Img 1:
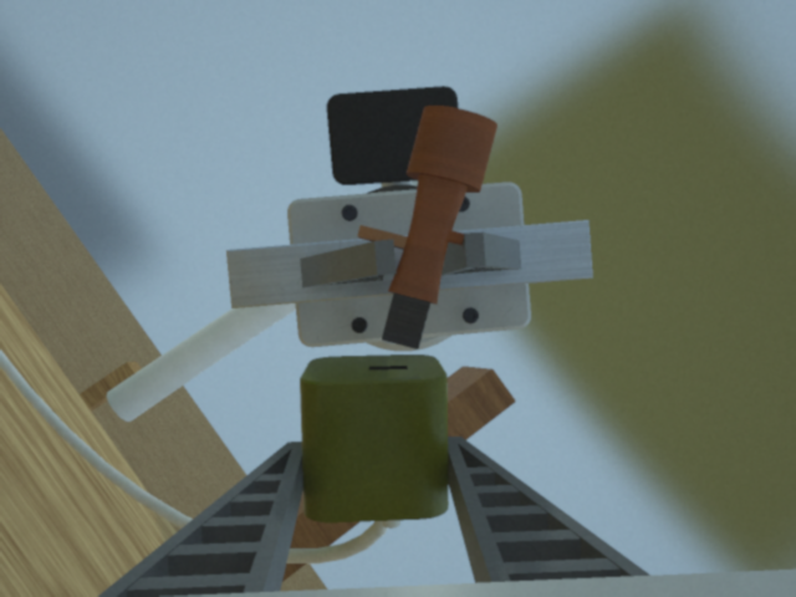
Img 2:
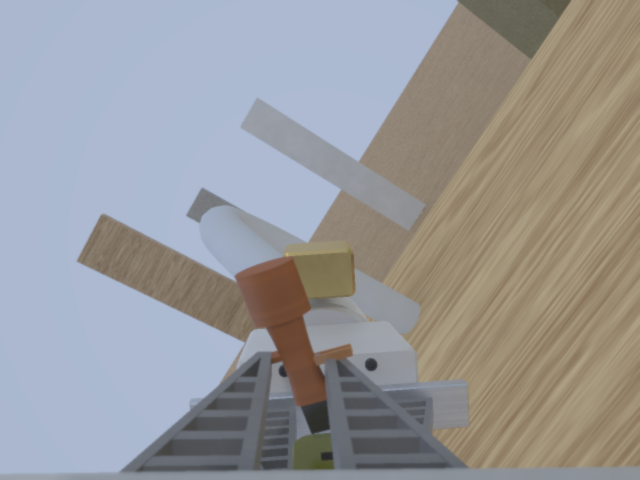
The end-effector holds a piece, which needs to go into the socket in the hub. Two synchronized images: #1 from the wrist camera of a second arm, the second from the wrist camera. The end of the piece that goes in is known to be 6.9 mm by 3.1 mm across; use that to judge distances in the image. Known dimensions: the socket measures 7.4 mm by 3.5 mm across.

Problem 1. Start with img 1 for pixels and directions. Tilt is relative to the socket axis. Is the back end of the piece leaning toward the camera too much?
No
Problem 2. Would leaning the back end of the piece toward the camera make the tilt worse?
No
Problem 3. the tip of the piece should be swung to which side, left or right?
right
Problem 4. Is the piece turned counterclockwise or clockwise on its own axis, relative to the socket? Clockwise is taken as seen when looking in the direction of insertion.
Clockwise
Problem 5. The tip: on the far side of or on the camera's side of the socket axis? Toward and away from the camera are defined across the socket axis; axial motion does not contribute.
Camera's side
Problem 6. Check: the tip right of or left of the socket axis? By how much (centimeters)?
Right, 0.23 cm
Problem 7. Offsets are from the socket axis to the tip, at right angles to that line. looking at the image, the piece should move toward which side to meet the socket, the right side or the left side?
the left side
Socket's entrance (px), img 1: (388,367)
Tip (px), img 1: (400,344)
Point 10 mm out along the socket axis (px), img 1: (387,316)
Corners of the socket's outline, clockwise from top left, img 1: (369,366), (406,365), (408,369), (369,370)
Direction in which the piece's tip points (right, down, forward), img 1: [-0.26, 0.97, -0.04]
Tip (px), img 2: (325,427)
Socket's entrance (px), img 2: (336,455)
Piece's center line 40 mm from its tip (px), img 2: (269,282)
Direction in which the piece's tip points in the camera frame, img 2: [0.32, 0.92, 0.23]
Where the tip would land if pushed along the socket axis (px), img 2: (326,446)
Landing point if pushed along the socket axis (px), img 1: (400,372)
